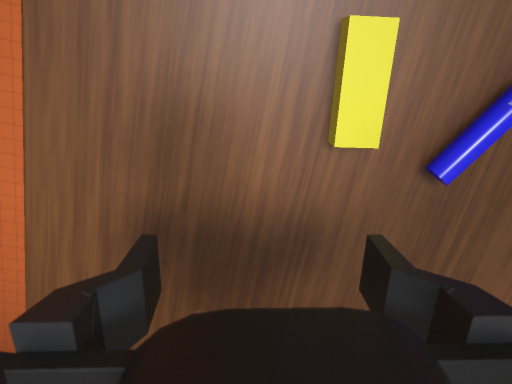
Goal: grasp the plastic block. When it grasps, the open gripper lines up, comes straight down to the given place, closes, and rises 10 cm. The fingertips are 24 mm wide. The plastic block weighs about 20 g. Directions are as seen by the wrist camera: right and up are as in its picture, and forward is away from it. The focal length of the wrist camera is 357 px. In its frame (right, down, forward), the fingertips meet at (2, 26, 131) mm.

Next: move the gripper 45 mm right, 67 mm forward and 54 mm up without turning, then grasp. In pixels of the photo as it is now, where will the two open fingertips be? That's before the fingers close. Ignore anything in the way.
(274, 140) and (407, 142)

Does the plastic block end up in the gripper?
Yes.

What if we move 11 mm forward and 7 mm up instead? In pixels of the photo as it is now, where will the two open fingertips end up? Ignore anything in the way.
(167, 241) and (354, 240)

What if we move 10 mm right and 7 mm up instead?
(188, 245) and (390, 245)
